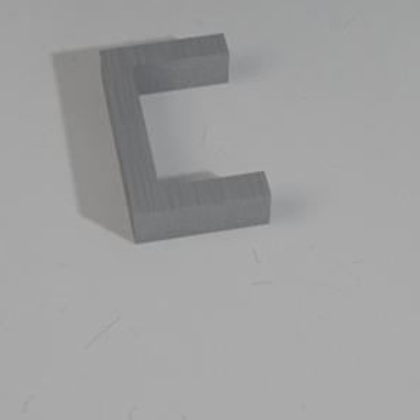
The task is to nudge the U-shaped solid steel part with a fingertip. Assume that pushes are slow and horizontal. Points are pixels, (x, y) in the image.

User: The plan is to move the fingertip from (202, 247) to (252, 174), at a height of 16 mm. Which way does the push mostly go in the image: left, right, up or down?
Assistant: up

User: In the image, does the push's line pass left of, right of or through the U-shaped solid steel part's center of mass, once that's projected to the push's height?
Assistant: Right of it

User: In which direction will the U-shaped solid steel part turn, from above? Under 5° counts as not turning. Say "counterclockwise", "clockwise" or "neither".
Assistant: counterclockwise
